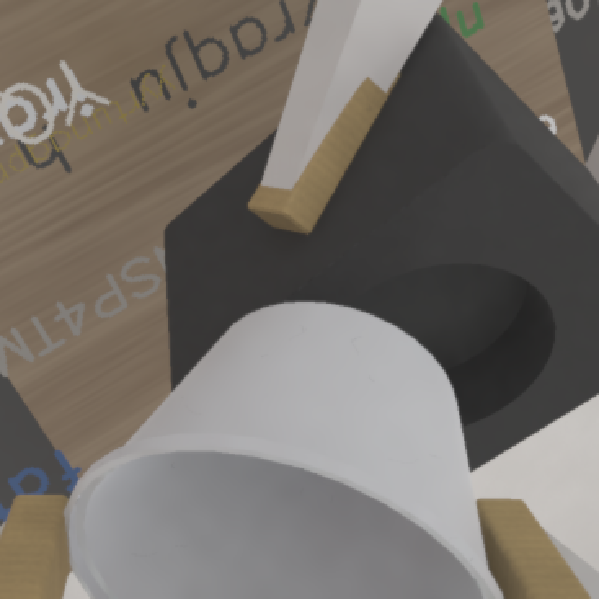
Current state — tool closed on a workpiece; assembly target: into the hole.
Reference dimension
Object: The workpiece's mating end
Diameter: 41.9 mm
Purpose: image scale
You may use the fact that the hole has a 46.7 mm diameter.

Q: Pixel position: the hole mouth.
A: (434, 356)
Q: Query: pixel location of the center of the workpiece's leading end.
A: (330, 396)
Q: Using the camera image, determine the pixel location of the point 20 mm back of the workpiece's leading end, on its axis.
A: (303, 492)
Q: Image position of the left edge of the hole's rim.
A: (317, 387)
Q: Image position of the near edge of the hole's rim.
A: (413, 270)
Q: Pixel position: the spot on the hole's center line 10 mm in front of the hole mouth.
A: (448, 396)
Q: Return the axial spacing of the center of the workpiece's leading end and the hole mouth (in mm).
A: 17.0
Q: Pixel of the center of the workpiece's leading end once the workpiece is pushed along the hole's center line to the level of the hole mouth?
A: (314, 326)
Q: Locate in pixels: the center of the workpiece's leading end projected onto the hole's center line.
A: (459, 425)
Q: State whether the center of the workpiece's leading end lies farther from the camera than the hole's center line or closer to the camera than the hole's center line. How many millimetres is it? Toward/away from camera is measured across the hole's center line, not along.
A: 16.5 mm closer
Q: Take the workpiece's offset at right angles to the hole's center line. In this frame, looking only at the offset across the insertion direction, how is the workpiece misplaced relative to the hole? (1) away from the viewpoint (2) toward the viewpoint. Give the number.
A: 2
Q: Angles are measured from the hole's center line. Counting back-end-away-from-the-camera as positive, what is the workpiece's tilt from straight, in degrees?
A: -7 degrees
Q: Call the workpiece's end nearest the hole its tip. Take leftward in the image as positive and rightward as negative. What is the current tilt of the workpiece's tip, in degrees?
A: -21°
